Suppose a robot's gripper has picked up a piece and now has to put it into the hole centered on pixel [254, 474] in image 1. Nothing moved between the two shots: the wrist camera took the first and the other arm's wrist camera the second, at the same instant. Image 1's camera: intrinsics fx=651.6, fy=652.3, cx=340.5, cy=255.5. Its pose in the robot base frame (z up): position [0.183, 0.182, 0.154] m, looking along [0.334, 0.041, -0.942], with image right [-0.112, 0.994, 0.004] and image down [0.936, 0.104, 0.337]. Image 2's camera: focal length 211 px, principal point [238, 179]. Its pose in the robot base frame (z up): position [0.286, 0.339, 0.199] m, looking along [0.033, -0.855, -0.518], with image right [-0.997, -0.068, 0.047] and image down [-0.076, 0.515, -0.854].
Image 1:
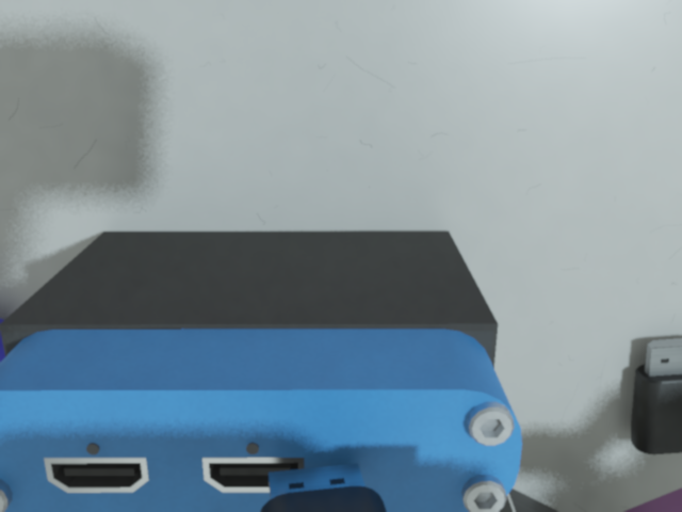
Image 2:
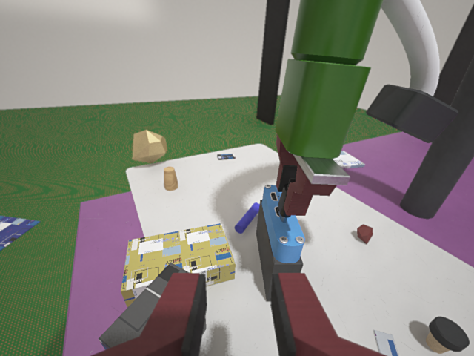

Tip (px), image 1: [313, 479]
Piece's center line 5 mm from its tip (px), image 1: [317, 499]
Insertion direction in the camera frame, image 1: [0.00, -0.34, 0.94]
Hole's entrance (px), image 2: [278, 211]
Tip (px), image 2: [281, 216]
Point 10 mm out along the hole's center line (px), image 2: [280, 203]
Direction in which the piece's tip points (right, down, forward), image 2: [-0.10, 0.76, 0.64]
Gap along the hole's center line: 2 mm
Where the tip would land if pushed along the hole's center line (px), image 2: [281, 218]
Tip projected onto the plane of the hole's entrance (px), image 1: [314, 470]

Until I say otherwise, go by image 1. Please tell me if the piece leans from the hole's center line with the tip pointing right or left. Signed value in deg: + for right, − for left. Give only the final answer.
-9

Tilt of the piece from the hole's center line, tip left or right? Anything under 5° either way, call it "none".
Left

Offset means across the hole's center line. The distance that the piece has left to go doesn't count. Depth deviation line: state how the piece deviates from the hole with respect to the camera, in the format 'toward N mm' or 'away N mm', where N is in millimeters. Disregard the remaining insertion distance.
toward 2 mm

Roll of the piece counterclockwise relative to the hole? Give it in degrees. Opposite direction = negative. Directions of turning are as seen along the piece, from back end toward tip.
0

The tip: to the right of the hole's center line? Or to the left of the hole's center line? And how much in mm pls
9 mm right

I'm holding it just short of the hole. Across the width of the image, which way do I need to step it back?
To the left.

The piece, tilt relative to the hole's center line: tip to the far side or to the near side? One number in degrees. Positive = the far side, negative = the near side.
4

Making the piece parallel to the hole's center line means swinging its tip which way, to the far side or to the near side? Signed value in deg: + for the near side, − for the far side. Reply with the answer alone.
4

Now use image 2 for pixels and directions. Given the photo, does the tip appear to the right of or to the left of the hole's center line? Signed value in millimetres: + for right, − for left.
4
